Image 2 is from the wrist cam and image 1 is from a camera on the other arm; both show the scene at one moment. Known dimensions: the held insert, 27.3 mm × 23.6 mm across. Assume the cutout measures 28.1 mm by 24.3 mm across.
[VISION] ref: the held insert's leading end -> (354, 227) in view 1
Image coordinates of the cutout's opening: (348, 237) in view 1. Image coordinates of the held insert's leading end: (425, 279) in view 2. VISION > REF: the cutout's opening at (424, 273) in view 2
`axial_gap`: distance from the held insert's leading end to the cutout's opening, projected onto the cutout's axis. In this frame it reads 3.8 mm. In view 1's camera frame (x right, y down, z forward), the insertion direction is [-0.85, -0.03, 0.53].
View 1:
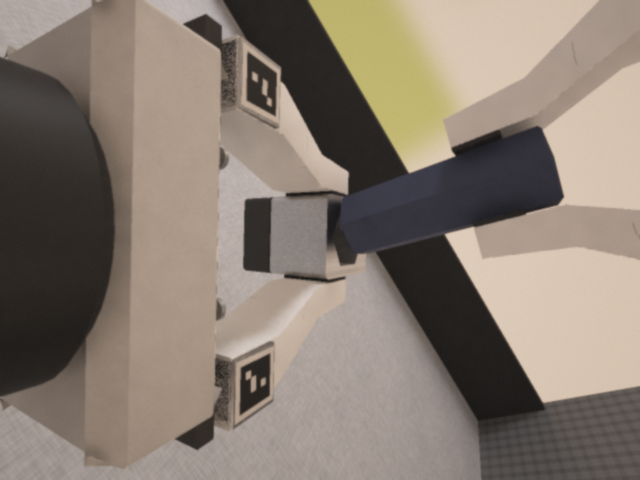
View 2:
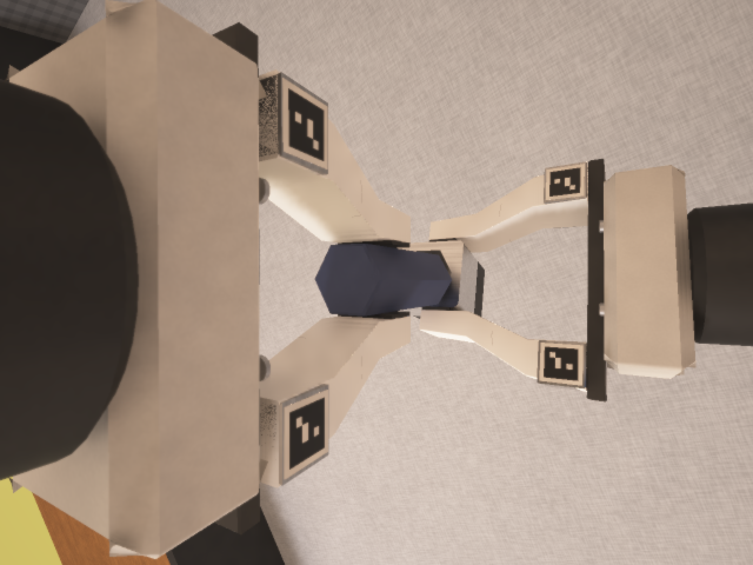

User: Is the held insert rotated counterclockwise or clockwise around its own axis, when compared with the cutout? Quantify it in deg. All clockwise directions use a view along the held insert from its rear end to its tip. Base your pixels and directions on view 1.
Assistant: 0.8° clockwise

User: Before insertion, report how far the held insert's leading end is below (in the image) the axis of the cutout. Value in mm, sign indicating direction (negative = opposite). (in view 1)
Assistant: -4.3

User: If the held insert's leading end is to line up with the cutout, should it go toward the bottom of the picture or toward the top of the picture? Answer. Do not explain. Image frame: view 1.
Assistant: down

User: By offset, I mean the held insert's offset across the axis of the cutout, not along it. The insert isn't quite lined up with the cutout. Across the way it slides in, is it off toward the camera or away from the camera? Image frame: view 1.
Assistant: toward

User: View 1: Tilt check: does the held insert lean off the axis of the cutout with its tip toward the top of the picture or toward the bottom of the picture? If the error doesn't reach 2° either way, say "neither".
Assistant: down

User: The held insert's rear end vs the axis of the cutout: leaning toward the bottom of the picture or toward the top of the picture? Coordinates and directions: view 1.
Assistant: up
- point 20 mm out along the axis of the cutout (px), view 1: (393, 238)
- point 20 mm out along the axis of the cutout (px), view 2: (408, 260)
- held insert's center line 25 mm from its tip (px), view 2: (404, 279)
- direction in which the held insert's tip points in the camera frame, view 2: [0.49, -0.01, 0.87]
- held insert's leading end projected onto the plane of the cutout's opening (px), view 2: (428, 281)
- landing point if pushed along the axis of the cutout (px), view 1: (346, 227)

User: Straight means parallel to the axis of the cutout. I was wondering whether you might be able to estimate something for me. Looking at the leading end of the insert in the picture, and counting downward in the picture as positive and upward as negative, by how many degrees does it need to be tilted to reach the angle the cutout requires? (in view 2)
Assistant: +15.8°

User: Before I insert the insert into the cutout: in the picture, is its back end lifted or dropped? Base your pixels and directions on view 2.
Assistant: Dropped
